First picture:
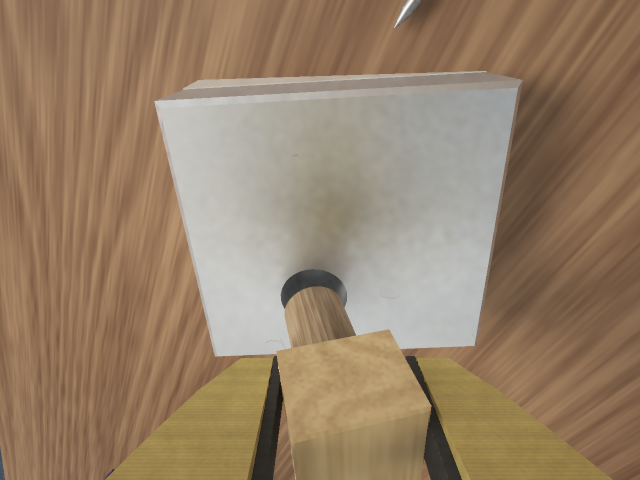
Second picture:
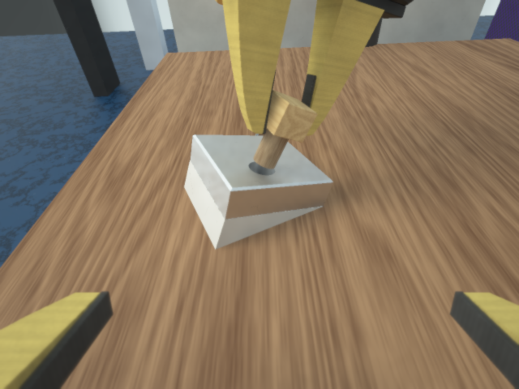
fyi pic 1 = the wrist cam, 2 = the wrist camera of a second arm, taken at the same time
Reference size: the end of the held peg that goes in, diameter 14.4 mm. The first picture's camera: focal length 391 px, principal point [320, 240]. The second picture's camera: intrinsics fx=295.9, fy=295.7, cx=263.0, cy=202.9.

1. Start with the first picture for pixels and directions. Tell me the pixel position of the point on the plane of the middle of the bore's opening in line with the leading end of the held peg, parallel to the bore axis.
[313, 300]
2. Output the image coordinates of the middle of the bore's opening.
[313, 297]
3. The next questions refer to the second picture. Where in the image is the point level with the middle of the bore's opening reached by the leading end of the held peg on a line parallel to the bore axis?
[262, 168]
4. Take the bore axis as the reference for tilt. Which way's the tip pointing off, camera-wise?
Toward the camera.
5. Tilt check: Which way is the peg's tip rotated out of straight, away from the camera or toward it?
The tip is rotated 6° toward the camera.
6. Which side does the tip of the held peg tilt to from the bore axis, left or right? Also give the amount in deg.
Left, 11°
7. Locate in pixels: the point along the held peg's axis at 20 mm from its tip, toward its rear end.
[278, 133]
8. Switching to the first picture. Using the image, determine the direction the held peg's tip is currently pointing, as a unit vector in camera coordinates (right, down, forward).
[-0.21, -0.46, 0.86]
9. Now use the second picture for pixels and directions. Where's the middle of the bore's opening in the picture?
[261, 168]
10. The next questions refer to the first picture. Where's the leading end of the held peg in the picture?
[313, 310]
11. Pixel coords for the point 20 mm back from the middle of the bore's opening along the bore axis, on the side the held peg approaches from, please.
[312, 354]
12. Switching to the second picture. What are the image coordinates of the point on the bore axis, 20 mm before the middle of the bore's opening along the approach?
[269, 138]
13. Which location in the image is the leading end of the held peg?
[264, 162]
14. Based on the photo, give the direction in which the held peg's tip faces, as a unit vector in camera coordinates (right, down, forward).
[-0.41, 0.79, 0.45]
